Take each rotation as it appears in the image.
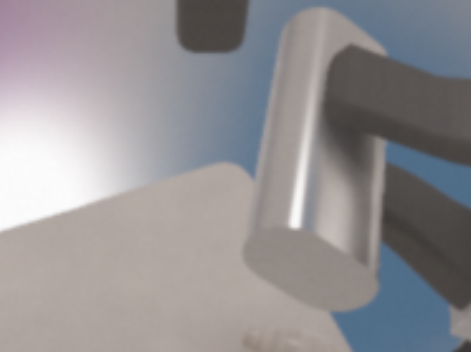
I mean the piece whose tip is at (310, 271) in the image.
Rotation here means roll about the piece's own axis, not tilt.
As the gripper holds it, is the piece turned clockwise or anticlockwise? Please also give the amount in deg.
clockwise, 19°

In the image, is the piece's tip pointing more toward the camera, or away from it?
toward
